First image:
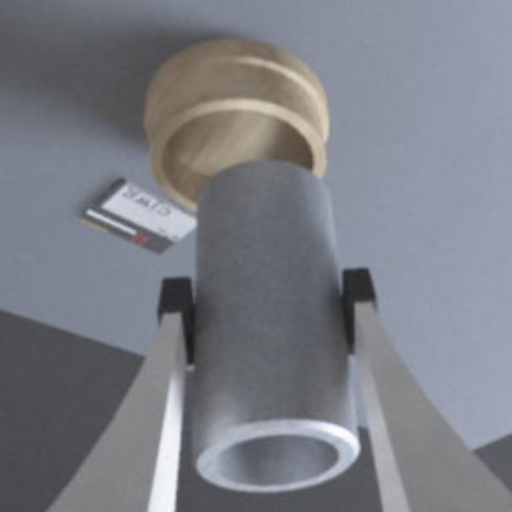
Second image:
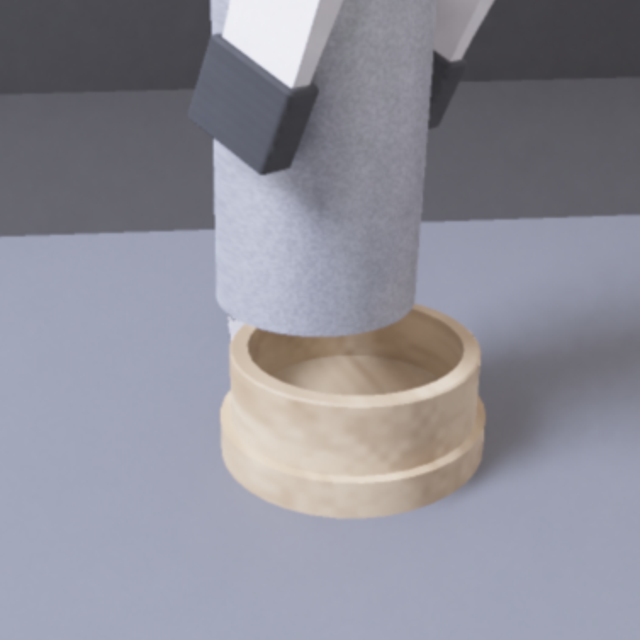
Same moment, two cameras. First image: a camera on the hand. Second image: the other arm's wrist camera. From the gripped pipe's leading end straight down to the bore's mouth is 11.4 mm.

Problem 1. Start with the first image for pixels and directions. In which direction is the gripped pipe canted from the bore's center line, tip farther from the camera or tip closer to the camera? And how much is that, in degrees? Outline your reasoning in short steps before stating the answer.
If it were straight, the gripped pipe would be seen about 50° from end-on
It's seen about 48° from end-on
Its tail end leans 50 - 48 = 2° closer to the camera, so its tip points farther from the camera
Answer: Farther, 2°

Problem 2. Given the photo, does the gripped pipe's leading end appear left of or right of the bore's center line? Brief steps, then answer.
Tip at (264, 206), bore at (239, 165)
Gap along the axis ≈ 11.4 mm
Pushed straight in, it lands at (262, 176)
Its miss has a component of 23.2 px right
Scale that way ≈ 3.55 px/mm
Offset = 23.2 / 3.55 = 6.5 mm
Answer: Right

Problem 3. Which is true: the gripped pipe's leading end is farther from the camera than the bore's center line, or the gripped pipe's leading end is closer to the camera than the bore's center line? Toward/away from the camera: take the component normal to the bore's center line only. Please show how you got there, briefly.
The first image: tip at (264, 206), bore at (239, 165)
The second image: tip at (317, 293), bore at (357, 343)
Let g be the gap along the axis, d the offset away from the first image's camera, and s the offset to the right in the first image
s ≈ 6.5 mm
In the first image it looks 11.5 mm out along the axis: 0.73 g + 0.69 d - 0.01 s = 11.5
In the second image it looks -7.7 mm across the axis (right is positive): -0.8 d - 0.6 s = -7.7
Solving: g = 11.4 mm, d = 4.8 mm
Answer: Farther
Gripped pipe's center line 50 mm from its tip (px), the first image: (272, 362)
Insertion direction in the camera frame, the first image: [-0.11, -0.81, 0.57]
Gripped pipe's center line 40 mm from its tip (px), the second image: (323, 79)
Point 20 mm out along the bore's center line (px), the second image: (359, 247)
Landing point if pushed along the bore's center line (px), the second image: (316, 347)

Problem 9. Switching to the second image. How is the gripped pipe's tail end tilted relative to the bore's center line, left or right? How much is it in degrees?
Right, 1°

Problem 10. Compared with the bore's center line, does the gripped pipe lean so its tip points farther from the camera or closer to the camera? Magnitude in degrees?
Farther, 1°
